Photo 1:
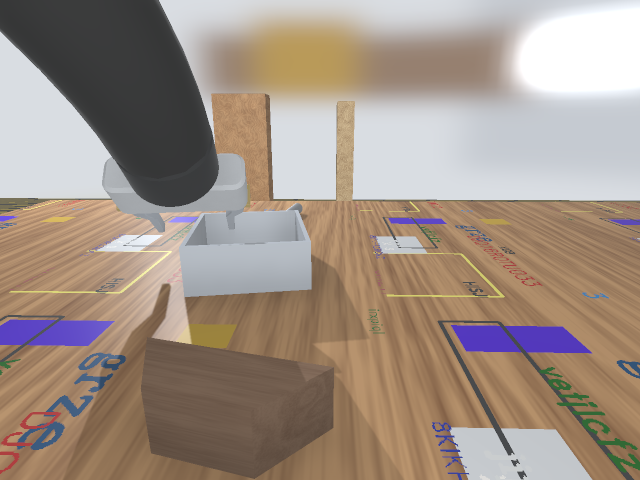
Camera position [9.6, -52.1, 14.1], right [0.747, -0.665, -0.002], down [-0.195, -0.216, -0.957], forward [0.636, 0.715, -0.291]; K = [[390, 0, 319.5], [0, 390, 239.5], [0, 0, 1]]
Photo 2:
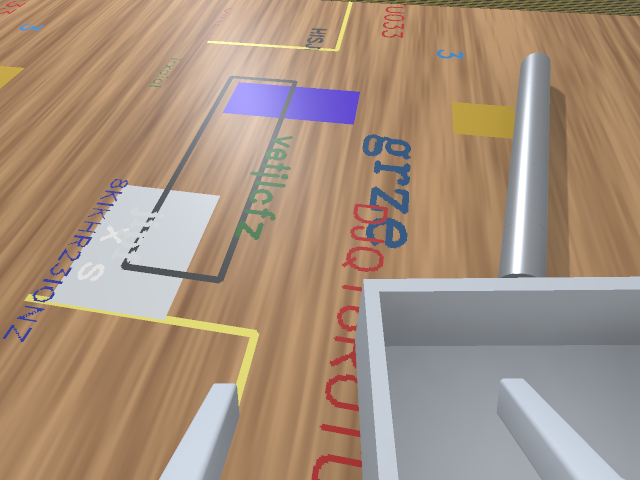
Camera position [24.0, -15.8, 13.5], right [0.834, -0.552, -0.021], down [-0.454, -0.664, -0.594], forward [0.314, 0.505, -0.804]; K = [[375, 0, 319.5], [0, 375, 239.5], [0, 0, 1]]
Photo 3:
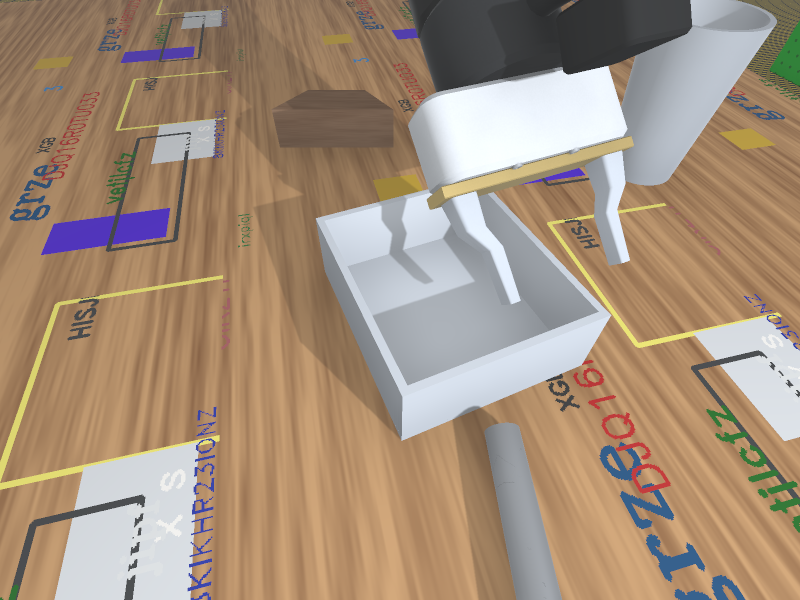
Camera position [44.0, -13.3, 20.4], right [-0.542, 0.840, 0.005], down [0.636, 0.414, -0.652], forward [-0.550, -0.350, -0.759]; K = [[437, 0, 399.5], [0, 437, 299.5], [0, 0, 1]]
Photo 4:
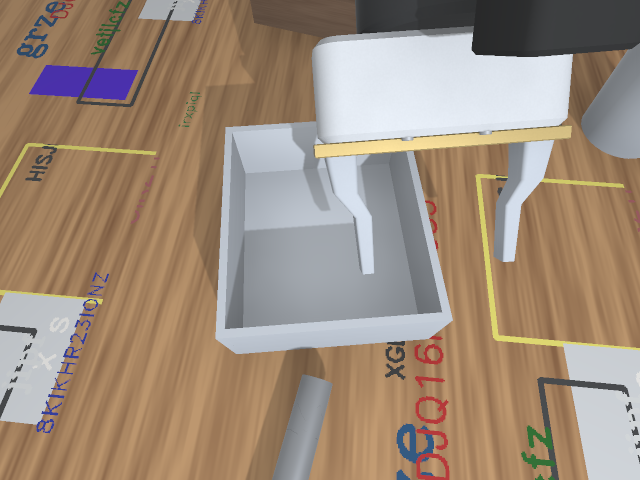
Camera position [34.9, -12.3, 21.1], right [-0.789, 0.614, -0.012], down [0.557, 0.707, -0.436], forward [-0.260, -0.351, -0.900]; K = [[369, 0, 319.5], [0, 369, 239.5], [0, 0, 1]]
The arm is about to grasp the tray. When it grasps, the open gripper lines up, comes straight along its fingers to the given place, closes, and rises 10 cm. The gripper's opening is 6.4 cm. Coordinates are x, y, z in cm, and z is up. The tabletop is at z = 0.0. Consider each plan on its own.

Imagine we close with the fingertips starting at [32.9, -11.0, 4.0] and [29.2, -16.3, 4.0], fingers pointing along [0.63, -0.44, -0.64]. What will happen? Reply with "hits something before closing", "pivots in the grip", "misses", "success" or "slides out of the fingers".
success

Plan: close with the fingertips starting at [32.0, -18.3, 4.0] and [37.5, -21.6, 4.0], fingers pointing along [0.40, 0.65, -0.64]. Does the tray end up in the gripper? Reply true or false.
true

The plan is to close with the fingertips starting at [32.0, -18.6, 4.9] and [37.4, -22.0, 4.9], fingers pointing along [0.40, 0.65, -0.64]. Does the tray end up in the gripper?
No

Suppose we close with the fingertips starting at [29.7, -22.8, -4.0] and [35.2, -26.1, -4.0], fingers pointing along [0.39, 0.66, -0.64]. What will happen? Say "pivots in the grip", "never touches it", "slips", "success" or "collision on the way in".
collision on the way in

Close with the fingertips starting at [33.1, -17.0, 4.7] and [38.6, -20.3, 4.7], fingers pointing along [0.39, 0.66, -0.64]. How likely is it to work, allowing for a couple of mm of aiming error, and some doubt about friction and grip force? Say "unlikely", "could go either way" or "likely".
could go either way

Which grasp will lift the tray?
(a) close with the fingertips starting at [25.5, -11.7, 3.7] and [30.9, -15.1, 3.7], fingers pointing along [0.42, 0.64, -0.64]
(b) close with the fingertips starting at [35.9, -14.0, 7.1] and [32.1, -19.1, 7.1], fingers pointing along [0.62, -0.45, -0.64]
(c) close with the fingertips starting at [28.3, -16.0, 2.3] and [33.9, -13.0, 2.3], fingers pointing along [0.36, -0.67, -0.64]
(a)
